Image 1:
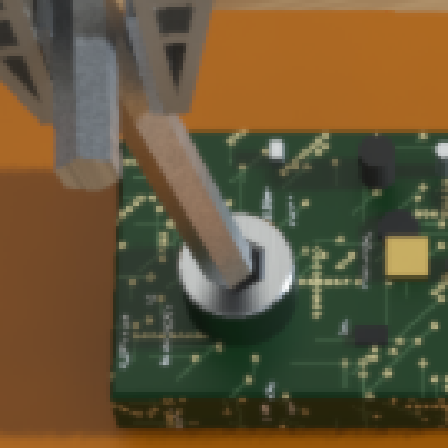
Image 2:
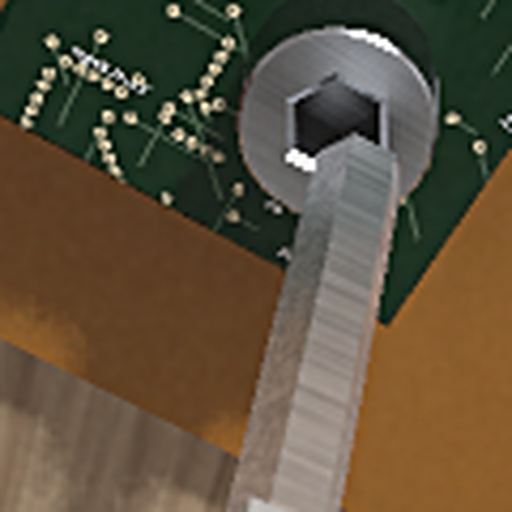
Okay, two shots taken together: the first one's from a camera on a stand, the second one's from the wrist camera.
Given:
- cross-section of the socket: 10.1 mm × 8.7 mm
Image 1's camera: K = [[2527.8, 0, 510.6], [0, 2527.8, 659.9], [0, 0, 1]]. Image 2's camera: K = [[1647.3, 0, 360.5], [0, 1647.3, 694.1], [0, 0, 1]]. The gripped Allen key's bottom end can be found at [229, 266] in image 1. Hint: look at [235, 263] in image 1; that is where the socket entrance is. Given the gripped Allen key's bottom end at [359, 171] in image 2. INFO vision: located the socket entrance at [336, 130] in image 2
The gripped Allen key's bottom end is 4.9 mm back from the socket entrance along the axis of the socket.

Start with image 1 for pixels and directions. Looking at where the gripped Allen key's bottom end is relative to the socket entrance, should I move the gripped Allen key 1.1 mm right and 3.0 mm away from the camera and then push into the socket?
No. Tilt the gripped Allen key's tail end 10 deg right and 2 deg towards the camera, pivoting on its leading end. Twist it 4 deg clockwise, as seen from its tail end. Then make that move, and slide it straight in.
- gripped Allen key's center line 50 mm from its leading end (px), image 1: [143, 114]
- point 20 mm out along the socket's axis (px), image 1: [225, 207]
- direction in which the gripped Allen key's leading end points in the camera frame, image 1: [0.16, 0.33, 0.93]
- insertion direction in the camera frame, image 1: [-0.02, 0.32, 0.95]
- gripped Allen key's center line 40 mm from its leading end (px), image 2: [298, 443]
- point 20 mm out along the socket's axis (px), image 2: [328, 222]
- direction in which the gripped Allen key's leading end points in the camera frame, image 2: [0.13, -0.77, 0.62]
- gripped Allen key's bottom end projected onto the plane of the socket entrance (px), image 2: [360, 150]
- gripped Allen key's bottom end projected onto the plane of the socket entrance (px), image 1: [231, 279]
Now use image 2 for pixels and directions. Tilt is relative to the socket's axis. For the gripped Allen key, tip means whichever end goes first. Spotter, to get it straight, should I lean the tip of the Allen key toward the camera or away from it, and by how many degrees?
Away from the camera, 9°
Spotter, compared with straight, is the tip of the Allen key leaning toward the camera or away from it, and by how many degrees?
Toward the camera, 9°
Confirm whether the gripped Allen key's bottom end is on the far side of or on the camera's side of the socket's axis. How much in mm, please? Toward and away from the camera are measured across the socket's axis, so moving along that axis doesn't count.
far side, 1.9 mm
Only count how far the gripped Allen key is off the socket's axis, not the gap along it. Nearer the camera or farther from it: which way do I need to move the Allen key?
Nearer the camera.
